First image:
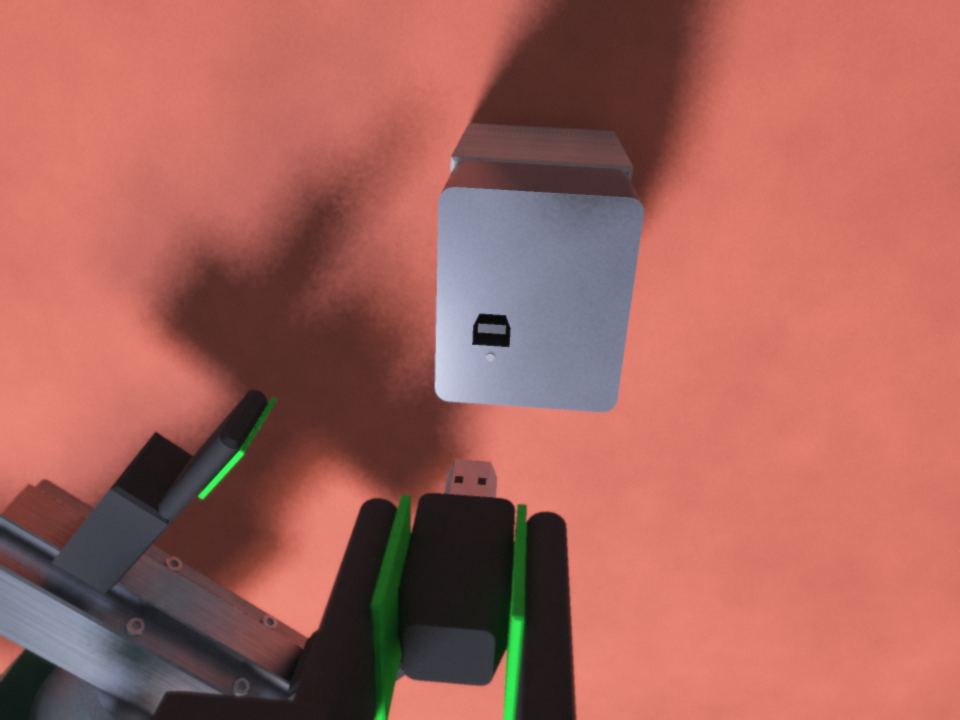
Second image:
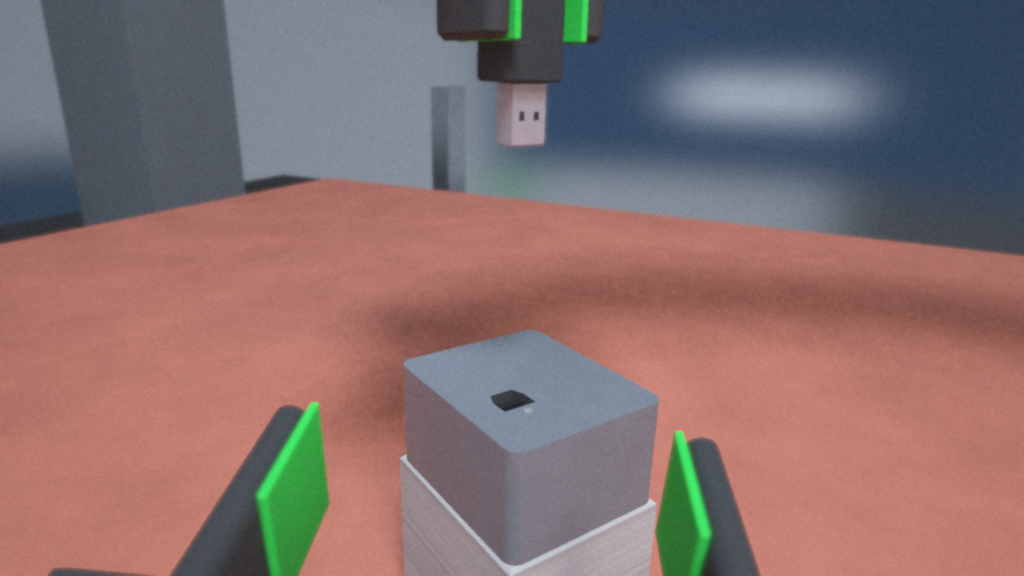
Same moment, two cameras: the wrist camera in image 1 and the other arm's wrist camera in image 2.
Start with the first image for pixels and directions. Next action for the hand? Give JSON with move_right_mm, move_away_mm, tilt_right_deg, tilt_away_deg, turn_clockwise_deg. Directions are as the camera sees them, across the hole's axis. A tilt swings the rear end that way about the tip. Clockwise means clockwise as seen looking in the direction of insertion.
{"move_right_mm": -0.2, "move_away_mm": 0.0, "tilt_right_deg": 0, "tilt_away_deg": 0, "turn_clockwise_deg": 0}

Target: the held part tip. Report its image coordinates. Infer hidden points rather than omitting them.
(472, 478)

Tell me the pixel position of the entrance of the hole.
(491, 330)

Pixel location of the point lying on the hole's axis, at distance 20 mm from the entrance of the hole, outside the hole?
(486, 369)

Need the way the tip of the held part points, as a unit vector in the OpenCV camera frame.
[0.07, -0.44, 0.89]

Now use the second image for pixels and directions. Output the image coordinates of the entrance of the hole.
(510, 399)

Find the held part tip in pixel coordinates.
(517, 143)

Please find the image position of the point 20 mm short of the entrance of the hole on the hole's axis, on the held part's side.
(512, 320)

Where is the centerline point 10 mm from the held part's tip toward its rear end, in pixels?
(518, 92)

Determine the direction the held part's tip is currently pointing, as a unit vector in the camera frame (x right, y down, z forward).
[-0.02, 0.94, 0.33]

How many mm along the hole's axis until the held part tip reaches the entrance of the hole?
59 mm

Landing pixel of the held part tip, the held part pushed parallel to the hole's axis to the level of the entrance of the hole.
(511, 399)

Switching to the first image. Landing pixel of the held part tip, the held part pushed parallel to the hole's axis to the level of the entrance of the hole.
(492, 330)

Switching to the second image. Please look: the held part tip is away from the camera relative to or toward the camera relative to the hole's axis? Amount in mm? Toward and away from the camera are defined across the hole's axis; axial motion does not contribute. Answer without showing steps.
0 mm

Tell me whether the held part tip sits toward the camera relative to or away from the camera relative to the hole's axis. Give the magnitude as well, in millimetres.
0 mm
